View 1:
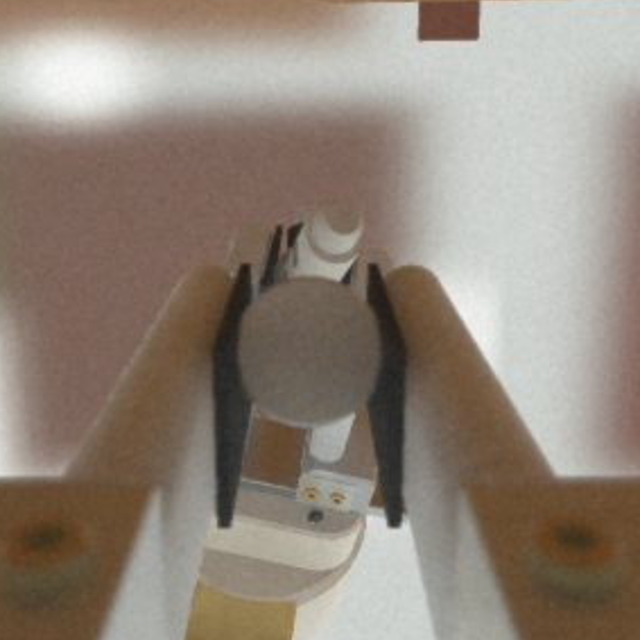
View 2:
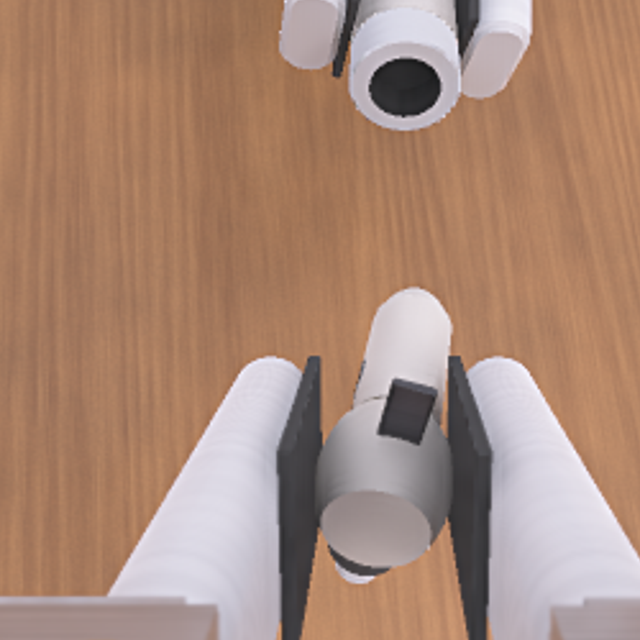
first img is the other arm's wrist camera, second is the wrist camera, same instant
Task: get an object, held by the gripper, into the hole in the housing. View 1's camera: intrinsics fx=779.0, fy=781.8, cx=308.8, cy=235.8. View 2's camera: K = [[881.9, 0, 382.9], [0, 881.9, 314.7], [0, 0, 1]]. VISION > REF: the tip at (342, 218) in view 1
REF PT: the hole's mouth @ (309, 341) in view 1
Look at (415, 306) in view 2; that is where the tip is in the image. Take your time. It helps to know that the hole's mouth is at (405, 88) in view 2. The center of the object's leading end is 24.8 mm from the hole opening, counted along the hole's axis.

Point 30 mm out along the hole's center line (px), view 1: (309, 338)
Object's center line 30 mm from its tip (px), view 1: (315, 265)
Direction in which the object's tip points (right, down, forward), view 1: [0.18, -0.37, -0.91]
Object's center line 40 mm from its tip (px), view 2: (385, 474)
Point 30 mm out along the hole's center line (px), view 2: (408, 220)
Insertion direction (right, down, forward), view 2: [0.00, -0.79, 0.62]
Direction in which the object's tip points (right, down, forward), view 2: [0.13, -0.56, 0.82]
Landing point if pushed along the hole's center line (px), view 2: (412, 203)
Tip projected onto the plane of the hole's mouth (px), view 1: (348, 200)

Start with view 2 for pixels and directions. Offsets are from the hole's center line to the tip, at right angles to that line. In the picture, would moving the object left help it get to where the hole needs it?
Yes

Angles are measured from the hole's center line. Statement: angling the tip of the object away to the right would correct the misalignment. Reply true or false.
false

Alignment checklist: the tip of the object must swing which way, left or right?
left

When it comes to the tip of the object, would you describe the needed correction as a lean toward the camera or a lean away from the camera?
Toward

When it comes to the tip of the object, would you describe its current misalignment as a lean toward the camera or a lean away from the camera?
Away

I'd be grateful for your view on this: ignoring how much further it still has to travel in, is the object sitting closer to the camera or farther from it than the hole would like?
farther

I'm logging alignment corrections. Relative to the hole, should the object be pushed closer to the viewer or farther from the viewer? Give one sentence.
It should be pushed closer to the viewer.
